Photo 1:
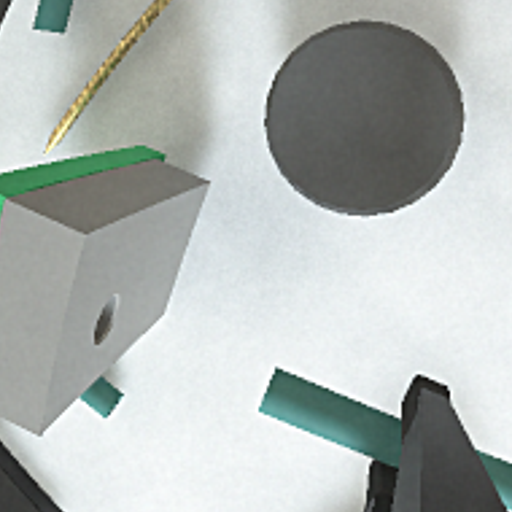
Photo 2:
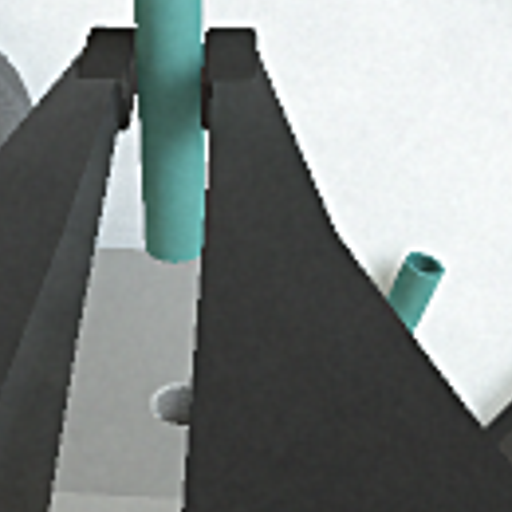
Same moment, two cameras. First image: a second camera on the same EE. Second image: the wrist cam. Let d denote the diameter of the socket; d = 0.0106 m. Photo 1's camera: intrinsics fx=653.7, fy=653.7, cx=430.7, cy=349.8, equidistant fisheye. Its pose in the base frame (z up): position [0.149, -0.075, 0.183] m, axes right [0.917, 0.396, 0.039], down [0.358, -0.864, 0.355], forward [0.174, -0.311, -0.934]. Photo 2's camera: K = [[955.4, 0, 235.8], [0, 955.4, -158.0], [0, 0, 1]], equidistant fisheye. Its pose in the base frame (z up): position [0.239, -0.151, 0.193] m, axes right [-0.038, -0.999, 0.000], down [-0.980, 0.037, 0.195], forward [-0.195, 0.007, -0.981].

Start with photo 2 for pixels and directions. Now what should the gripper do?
It's lined up and straight, so guide it straight in.
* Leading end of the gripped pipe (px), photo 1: [267, 389]
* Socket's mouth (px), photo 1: [106, 319]
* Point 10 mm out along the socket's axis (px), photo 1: [147, 337]
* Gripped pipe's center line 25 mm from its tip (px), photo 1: [376, 434]
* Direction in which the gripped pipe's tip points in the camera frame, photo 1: [-0.90, -0.39, -0.18]
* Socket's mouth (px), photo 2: [182, 403]
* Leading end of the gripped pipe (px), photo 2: [175, 245]
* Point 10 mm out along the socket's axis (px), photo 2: [181, 365]
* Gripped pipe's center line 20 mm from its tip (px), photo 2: [172, 143]
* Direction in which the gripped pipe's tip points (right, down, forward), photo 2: [0.00, 0.98, 0.20]
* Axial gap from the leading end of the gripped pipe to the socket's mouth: 38 mm
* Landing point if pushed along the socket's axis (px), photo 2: [181, 402]
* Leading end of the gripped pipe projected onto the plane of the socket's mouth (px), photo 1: [107, 318]

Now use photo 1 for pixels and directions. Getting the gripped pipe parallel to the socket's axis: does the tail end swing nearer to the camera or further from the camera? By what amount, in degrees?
0°
